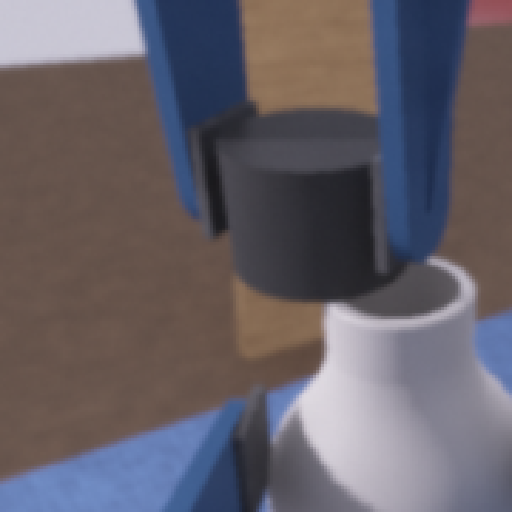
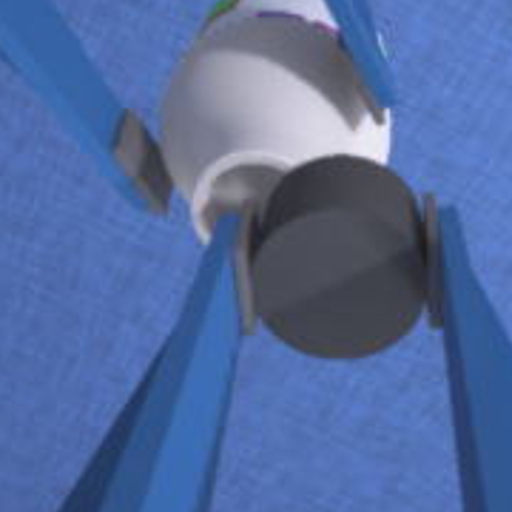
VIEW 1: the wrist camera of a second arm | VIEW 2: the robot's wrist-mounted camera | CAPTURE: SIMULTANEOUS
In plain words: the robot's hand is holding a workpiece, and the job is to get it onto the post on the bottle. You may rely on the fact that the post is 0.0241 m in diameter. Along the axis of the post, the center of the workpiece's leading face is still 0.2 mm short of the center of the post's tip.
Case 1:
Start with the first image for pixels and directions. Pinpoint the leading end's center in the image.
(322, 261)

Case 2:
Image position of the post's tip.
(399, 287)

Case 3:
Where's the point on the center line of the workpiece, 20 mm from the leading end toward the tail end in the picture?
(313, 144)

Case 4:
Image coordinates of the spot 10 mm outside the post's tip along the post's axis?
(397, 230)

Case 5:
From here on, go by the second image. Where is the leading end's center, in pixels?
(343, 225)

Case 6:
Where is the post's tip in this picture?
(256, 212)

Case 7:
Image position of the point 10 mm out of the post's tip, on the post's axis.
(250, 239)

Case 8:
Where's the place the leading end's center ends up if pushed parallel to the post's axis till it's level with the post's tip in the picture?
(343, 224)

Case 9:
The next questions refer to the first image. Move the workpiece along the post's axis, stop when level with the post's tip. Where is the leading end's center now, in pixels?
(323, 262)

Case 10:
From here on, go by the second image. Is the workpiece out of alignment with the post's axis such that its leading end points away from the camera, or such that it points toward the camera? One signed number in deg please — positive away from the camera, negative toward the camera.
0

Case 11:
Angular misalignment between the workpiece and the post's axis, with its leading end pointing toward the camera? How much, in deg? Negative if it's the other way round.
0

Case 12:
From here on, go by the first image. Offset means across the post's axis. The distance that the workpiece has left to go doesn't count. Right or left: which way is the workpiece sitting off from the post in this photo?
left

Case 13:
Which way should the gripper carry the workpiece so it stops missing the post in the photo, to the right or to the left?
It should carry it to the right.
